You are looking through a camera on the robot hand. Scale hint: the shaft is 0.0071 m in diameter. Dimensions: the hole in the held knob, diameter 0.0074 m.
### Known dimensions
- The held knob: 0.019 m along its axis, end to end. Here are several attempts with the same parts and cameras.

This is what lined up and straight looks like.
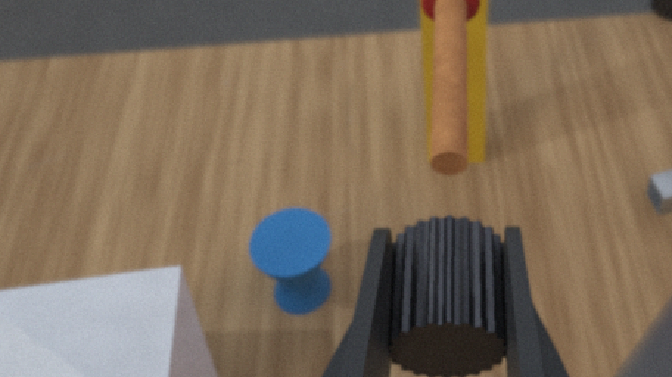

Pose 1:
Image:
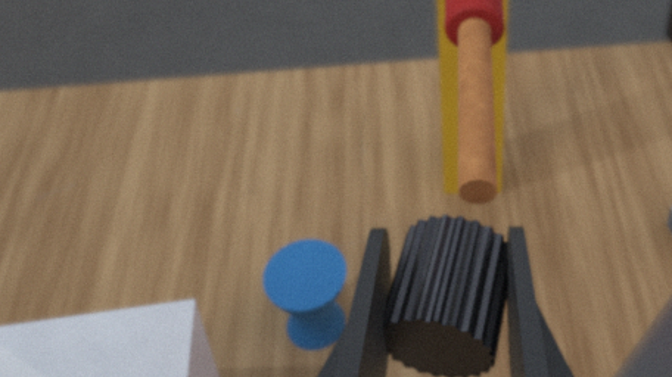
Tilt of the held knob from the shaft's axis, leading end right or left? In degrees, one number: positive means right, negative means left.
12
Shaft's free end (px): [478, 192]
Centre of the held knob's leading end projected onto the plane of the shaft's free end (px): [459, 194]
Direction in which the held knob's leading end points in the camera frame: [0.19, -0.69, 0.70]

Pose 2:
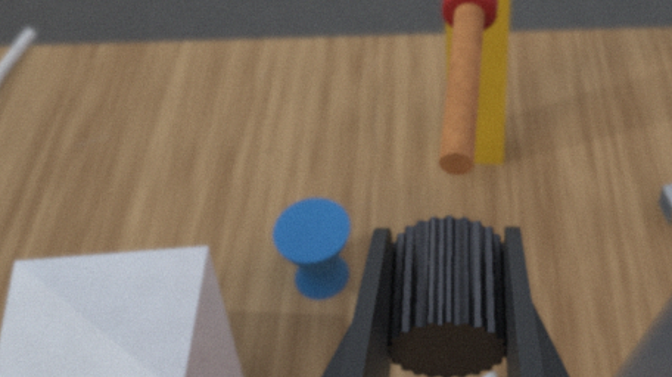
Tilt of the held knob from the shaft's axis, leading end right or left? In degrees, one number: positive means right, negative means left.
-4
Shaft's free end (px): [456, 164]
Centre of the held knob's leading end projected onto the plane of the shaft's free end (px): [458, 135]
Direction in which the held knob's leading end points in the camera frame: [-0.02, -0.70, 0.72]

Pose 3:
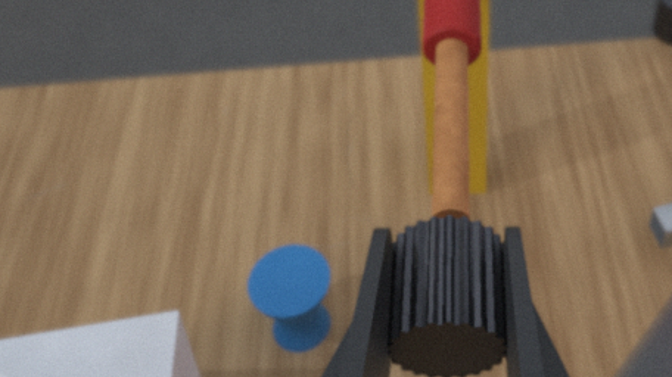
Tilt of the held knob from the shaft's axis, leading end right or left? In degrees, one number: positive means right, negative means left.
0
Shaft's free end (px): [450, 220]
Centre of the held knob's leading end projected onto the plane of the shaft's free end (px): [448, 203]
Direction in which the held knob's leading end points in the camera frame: [-0.02, -0.70, 0.72]

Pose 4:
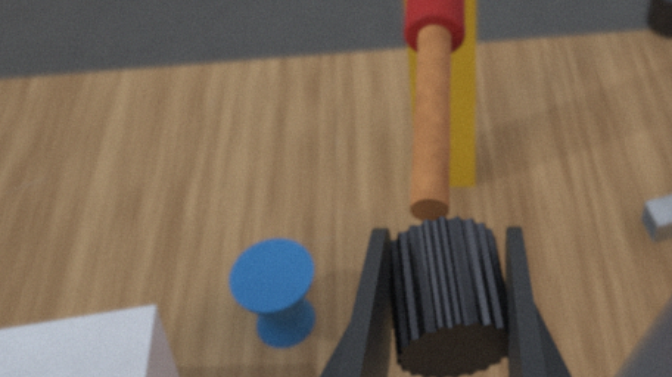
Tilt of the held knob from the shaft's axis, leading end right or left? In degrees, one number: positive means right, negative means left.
-8
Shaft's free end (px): [429, 210]
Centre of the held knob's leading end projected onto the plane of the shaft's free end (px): [441, 210]
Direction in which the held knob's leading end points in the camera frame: [-0.16, -0.71, 0.69]

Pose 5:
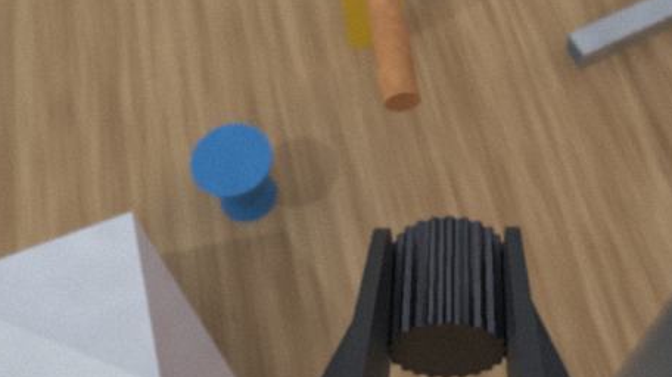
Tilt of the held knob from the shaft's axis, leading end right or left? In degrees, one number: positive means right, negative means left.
10
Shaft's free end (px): [402, 102]
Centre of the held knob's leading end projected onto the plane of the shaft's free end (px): [419, 101]
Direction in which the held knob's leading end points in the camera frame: [-0.02, -0.70, 0.72]

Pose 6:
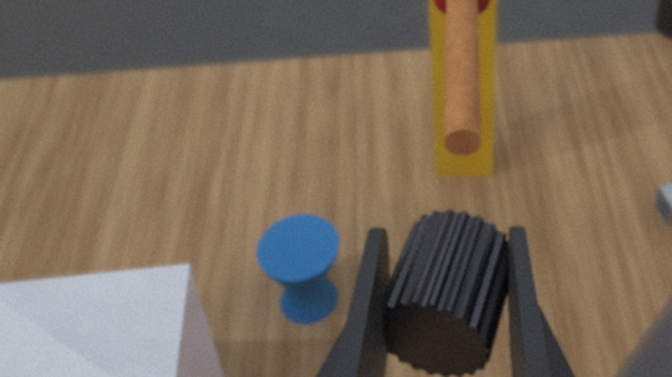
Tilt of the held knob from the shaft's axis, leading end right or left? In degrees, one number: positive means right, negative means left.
15
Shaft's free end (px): [462, 142]
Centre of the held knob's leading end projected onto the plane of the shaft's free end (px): [462, 156]
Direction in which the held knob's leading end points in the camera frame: [0.25, -0.59, 0.77]

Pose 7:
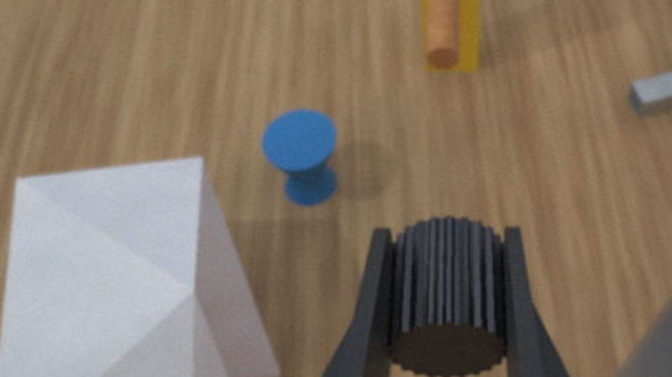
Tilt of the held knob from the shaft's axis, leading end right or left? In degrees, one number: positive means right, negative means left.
0
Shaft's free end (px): [443, 58]
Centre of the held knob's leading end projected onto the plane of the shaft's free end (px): [449, 46]
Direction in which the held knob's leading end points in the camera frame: [-0.02, -0.70, 0.72]
